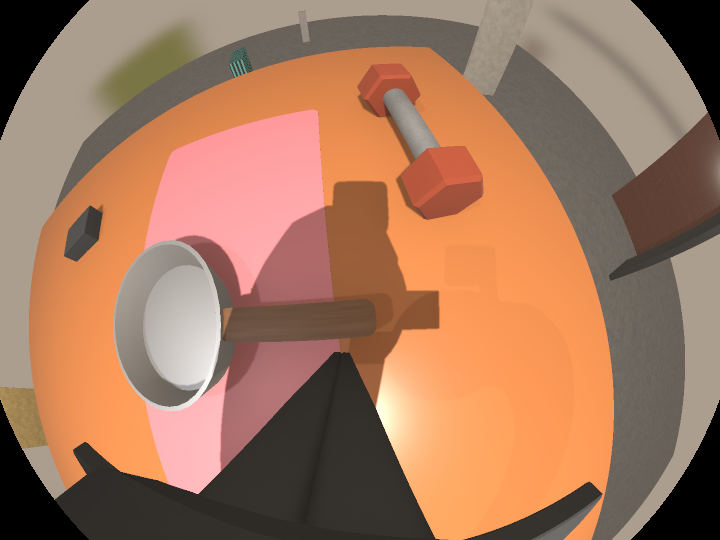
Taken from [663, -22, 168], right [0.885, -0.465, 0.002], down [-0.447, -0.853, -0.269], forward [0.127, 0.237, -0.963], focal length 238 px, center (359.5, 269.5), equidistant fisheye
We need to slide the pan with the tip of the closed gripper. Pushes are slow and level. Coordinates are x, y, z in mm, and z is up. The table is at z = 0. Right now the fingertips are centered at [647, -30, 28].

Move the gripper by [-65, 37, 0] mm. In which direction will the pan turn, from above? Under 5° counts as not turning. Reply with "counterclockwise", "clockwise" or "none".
none

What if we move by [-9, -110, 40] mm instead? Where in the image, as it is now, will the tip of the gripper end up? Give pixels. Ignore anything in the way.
[422, 534]

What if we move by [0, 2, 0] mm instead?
[340, 354]

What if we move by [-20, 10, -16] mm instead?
[309, 355]

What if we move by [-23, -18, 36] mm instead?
[310, 421]

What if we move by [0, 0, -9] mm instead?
[343, 356]

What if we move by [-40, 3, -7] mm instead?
[284, 379]
